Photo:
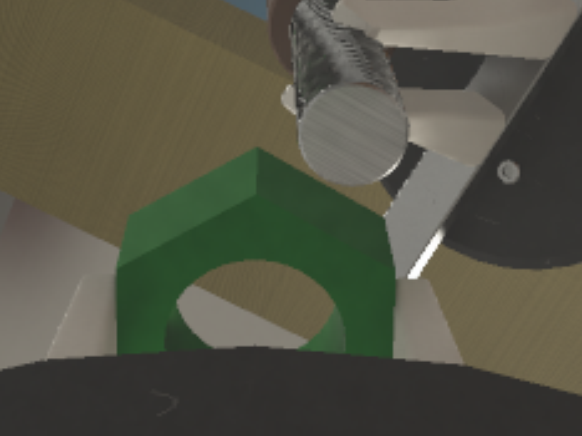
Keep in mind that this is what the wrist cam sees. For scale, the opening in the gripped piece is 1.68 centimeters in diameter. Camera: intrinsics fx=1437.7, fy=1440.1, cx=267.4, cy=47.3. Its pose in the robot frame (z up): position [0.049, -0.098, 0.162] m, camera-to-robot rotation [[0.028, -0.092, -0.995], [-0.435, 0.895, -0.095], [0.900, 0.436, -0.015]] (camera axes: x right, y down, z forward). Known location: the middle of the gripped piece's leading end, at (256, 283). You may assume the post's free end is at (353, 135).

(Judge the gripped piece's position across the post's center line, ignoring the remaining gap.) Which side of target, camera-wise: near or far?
Near.
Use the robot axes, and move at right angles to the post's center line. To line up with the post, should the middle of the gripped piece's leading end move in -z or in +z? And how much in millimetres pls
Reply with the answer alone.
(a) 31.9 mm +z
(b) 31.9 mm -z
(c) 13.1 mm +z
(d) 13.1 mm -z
c
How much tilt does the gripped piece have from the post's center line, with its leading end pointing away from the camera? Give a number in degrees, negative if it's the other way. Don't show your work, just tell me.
1
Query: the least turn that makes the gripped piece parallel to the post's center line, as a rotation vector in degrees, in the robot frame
[0, 0, 1]
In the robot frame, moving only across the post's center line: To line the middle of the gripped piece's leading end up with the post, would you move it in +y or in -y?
-y
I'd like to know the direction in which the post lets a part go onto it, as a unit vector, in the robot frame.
[-0.93, -0.34, -0.13]
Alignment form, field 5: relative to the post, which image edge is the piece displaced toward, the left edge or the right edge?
Left edge
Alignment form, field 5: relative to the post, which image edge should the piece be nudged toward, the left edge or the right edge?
Right edge
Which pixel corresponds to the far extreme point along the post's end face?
(357, 184)
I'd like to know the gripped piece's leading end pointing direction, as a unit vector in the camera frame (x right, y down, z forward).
[0.00, -0.26, 0.97]
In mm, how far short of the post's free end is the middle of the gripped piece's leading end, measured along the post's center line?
54.1 mm
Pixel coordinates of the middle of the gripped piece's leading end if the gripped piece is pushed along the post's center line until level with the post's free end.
(258, 114)
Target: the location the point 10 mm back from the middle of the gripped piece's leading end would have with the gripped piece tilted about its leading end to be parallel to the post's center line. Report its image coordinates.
(255, 328)
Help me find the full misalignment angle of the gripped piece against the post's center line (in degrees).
1
